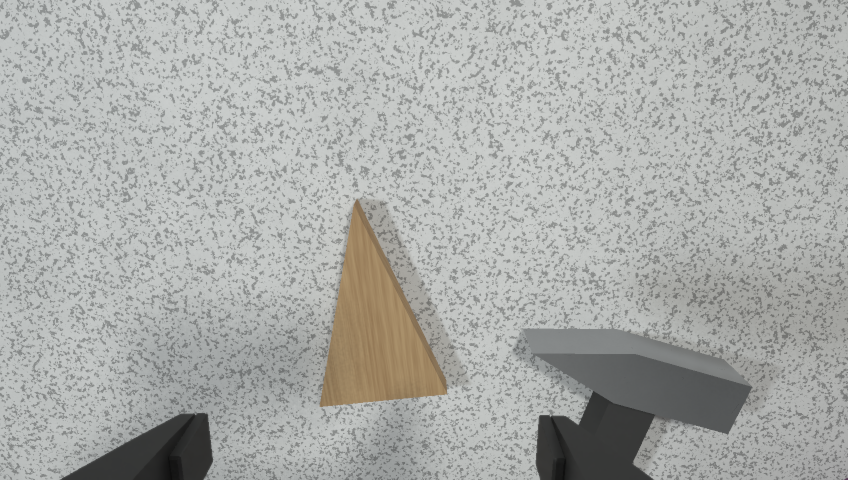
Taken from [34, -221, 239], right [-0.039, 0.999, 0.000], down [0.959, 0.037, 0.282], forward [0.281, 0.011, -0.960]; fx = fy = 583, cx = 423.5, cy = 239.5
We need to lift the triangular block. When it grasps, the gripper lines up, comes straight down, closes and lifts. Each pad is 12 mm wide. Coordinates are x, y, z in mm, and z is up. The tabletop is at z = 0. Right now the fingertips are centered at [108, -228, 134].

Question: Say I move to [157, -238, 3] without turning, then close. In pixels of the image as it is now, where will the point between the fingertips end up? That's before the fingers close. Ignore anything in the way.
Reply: [375, 353]

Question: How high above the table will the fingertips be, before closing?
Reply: 3 mm

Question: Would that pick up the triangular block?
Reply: Yes.

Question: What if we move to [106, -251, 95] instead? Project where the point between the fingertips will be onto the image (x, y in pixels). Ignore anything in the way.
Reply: [301, 341]

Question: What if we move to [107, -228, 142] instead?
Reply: [370, 457]

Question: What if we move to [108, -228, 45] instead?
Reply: [394, 286]

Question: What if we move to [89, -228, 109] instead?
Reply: [383, 309]

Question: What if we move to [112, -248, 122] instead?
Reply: [292, 418]

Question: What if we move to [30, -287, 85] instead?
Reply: [161, 43]
